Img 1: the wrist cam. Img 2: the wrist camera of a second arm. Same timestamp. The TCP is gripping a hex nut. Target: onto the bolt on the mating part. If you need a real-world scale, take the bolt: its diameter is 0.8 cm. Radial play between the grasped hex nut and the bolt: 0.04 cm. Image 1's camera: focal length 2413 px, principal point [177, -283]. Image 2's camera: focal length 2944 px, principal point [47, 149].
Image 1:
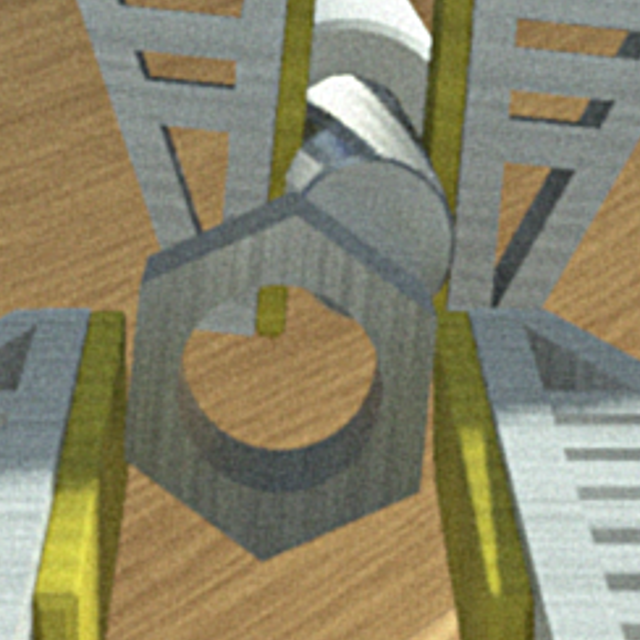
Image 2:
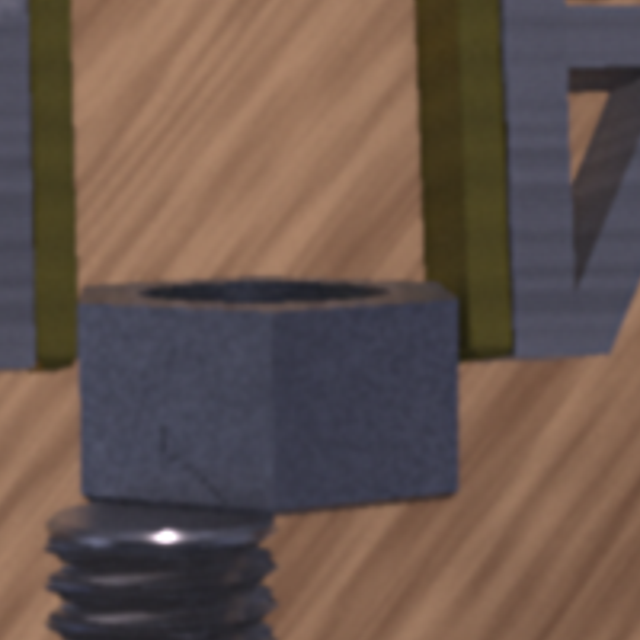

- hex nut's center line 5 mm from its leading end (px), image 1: [279, 378]
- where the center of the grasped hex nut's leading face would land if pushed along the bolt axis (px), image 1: [279, 350]
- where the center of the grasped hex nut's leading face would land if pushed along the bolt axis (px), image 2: [265, 489]
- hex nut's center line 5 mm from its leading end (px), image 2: [263, 343]
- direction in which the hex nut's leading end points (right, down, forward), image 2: [0.01, 1.00, 0.04]
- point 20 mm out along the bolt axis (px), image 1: [393, 341]
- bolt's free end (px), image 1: [371, 241]
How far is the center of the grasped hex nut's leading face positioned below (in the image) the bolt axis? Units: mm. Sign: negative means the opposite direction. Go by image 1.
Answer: 5
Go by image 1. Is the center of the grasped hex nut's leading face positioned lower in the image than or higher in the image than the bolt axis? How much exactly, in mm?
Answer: 5 mm lower
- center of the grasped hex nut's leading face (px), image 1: [279, 351]
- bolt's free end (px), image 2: [159, 515]
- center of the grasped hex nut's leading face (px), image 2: [265, 485]
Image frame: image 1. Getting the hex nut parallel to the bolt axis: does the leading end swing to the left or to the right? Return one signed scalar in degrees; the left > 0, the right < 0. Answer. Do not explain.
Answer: 0
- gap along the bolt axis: 0 mm
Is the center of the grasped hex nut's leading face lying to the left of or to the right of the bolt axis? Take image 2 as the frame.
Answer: right
